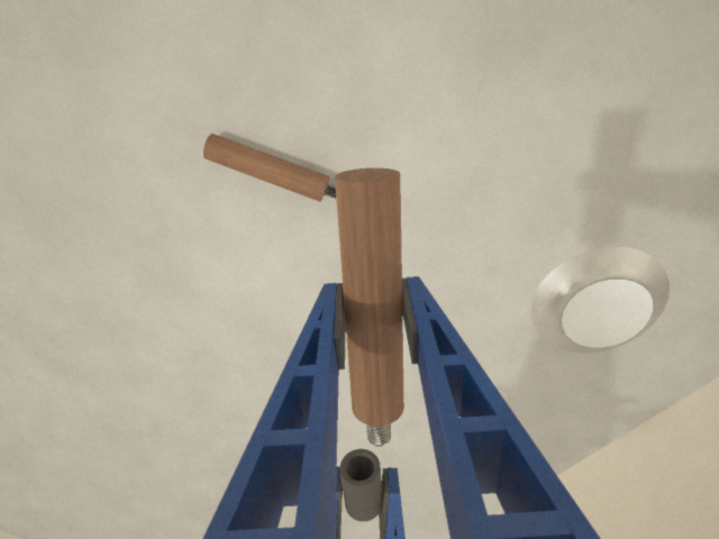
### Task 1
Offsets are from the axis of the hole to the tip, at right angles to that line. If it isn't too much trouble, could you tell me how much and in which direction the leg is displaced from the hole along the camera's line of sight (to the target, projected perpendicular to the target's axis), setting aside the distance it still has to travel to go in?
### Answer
6.5 mm away from the camera
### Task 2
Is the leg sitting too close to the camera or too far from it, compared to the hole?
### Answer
Too far
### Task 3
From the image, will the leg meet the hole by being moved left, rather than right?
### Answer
Yes
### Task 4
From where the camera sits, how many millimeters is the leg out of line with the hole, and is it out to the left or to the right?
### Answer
8.7 mm, to the right
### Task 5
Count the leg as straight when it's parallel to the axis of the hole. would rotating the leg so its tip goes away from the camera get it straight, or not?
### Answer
yes
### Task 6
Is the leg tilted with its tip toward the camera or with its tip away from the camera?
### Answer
It's tilted 3° with its tip toward the camera.
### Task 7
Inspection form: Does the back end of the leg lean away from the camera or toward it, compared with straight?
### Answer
The back end leans 3° away from the camera.
